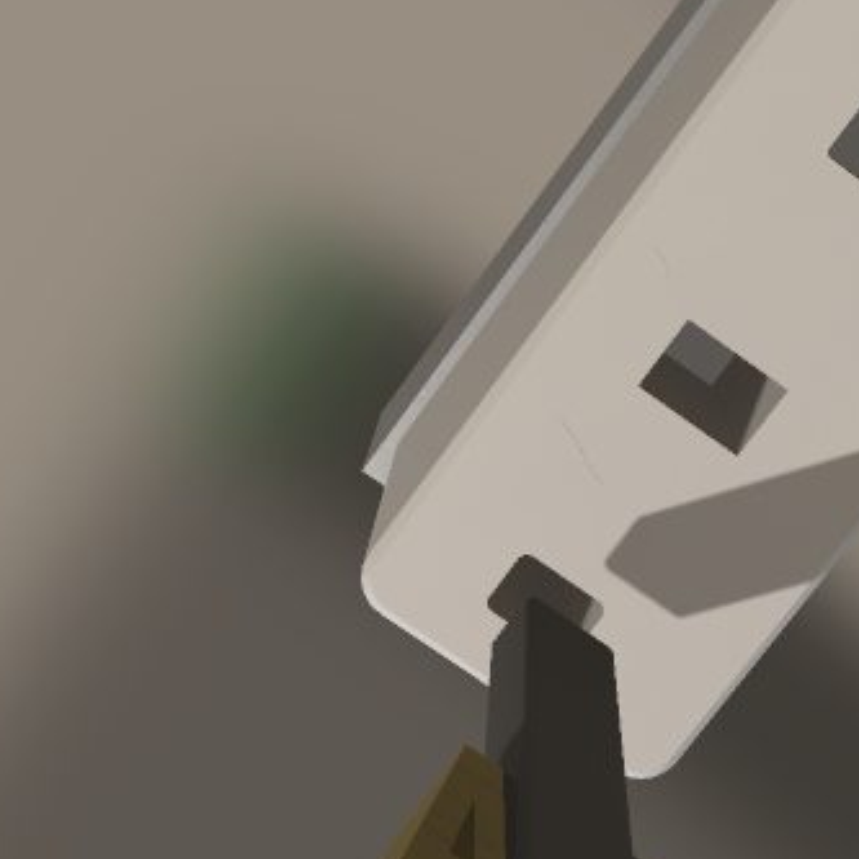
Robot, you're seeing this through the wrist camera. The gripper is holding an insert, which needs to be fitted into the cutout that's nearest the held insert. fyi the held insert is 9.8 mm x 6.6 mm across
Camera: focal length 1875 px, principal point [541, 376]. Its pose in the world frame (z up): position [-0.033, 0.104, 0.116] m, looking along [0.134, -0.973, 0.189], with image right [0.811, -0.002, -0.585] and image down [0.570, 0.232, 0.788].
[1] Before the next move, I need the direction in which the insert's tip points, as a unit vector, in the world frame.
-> [0.00, -1.00, 0.00]
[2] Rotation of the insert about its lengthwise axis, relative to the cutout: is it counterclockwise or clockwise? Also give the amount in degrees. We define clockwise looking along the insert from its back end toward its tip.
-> 0°
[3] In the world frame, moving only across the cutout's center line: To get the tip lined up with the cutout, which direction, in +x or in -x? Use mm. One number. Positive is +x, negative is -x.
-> 0
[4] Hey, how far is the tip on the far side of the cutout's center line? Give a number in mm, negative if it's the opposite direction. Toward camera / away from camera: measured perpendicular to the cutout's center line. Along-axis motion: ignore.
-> -1
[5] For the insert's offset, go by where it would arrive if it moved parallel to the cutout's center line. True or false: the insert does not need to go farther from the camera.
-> False
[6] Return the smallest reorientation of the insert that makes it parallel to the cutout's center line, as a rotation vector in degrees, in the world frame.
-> [0, 0, 0]
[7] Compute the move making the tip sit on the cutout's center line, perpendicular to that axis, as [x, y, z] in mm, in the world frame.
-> [0.0, 0.0, 1.0]
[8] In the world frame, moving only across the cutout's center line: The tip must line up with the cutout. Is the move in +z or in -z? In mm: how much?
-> +z, 1 mm
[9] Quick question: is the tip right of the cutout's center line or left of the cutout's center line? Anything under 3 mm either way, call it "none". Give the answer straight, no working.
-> none
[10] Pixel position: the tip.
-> [552, 650]
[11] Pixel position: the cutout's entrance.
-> [545, 606]
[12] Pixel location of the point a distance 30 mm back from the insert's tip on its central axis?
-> [554, 800]
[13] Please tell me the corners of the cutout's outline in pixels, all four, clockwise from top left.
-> [524, 550], [608, 608], [566, 662], [482, 605]
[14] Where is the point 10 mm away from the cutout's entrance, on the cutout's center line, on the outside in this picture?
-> [546, 644]
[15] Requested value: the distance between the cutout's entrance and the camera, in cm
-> 18.5 cm
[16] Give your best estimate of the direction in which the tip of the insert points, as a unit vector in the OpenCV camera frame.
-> [0.00, -0.23, 0.97]
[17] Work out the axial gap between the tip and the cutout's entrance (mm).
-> 13 mm
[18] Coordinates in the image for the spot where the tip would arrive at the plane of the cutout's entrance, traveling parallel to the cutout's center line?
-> [551, 599]
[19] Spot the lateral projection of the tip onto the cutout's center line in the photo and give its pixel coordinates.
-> [546, 658]
